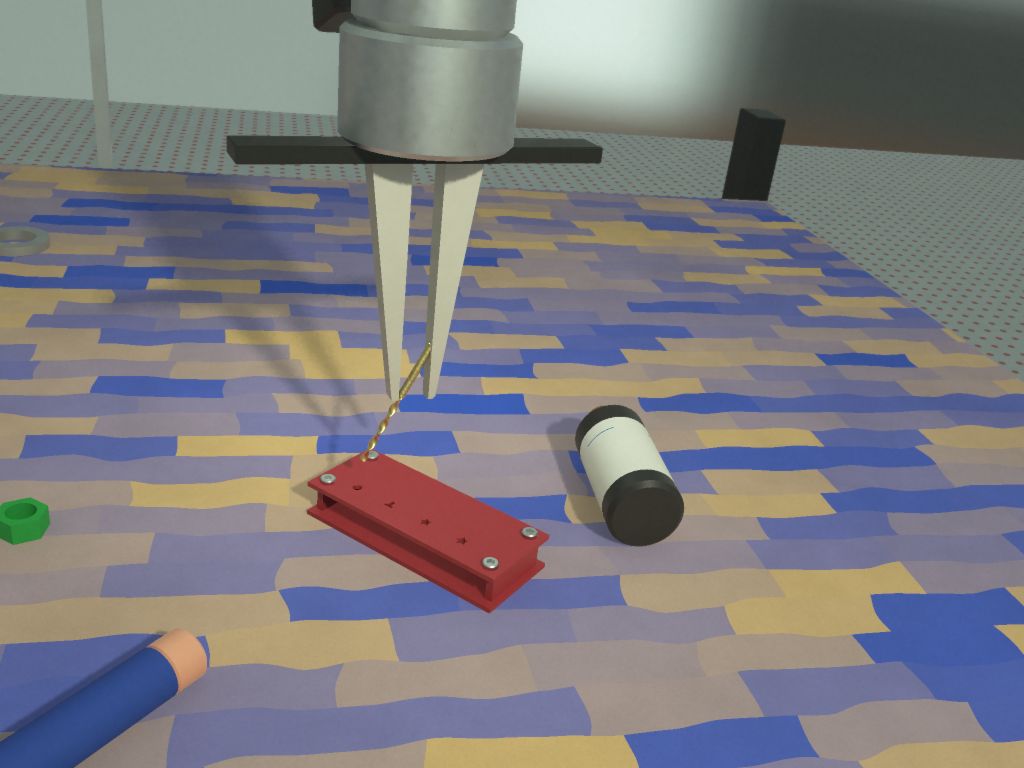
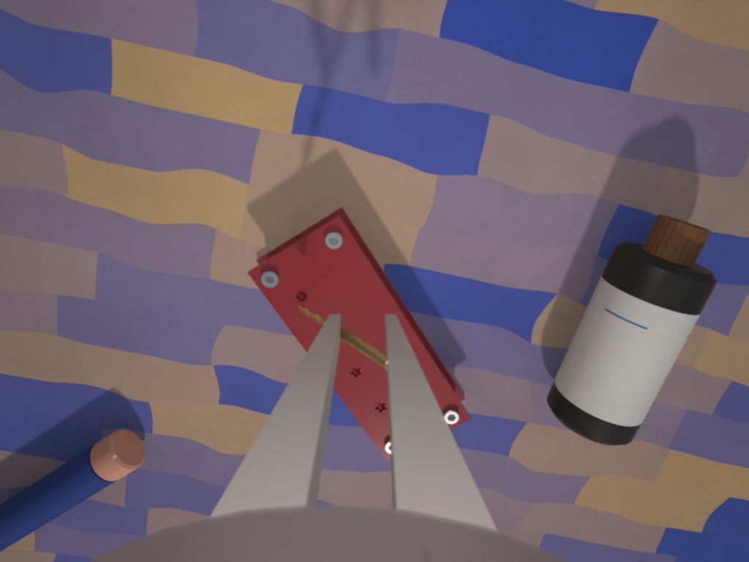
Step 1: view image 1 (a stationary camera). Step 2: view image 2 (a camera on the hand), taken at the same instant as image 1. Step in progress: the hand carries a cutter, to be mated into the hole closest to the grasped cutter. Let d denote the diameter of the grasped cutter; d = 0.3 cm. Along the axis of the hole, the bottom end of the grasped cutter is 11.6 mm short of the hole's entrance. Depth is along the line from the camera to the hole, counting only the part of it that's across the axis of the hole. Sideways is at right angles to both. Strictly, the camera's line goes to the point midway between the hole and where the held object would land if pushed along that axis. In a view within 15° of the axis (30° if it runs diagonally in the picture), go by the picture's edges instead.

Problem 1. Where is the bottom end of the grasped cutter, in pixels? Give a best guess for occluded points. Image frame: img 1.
x=362, y=460

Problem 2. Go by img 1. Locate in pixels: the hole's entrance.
x=357, y=487

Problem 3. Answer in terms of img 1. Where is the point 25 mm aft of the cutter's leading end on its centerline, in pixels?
x=395, y=405

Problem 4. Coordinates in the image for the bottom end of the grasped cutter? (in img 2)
x=302, y=307

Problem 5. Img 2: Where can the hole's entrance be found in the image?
x=301, y=296

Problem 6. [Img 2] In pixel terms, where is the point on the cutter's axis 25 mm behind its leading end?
x=337, y=330

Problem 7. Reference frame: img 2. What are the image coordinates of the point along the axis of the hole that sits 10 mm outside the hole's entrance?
x=297, y=307

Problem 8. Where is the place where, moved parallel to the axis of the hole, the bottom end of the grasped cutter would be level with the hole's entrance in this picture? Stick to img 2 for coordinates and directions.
x=306, y=293

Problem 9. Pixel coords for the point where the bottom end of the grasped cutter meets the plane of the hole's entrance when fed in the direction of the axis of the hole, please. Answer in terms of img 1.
x=361, y=485

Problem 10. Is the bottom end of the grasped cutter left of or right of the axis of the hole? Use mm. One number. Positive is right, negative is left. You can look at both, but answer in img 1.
+2

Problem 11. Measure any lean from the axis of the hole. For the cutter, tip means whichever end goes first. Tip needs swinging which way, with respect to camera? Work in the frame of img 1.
Away from the camera.

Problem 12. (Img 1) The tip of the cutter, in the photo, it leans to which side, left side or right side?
left

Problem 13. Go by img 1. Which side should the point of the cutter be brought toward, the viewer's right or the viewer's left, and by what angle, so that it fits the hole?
The viewer's right, 27°

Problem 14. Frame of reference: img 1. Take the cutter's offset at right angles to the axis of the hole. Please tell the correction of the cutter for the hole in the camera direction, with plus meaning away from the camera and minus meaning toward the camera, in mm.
-1 mm

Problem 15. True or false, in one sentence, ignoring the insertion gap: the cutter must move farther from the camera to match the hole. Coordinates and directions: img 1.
False, it must not move farther from the camera.
